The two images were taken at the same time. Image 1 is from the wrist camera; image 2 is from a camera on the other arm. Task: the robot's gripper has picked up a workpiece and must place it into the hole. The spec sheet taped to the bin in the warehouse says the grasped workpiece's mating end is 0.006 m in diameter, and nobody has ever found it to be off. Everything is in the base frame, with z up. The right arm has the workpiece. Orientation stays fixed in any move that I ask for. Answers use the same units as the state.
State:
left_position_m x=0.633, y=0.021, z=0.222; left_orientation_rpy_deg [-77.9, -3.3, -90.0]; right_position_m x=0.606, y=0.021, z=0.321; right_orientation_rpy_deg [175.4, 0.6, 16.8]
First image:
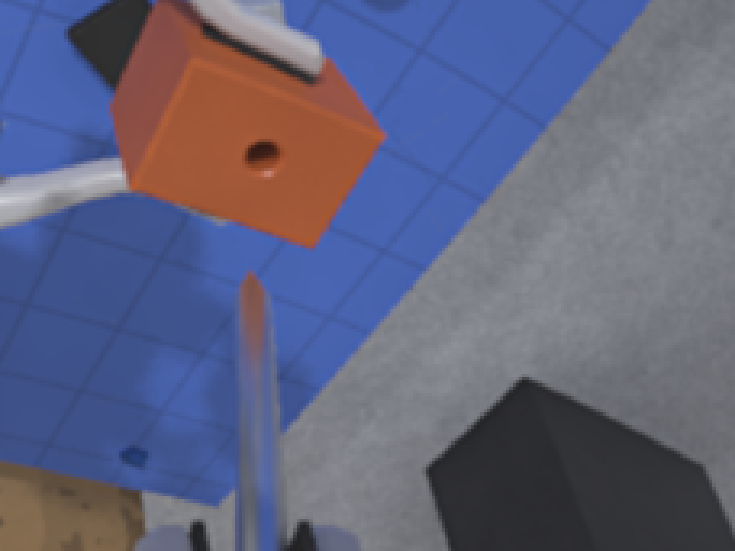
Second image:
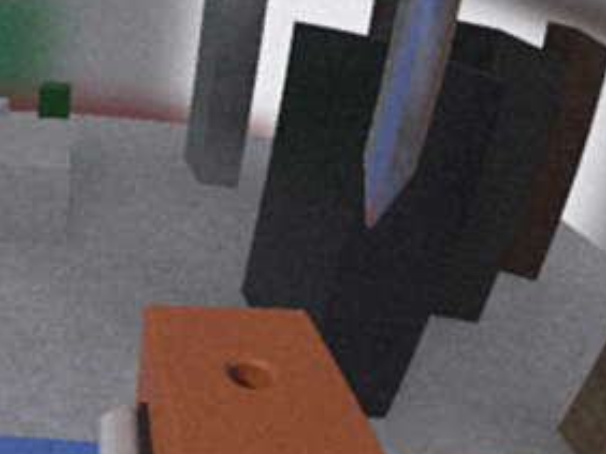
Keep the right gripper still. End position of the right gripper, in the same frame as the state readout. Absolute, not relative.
x=0.606, y=0.021, z=0.321
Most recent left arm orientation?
[-77.9, -3.3, -90.0]
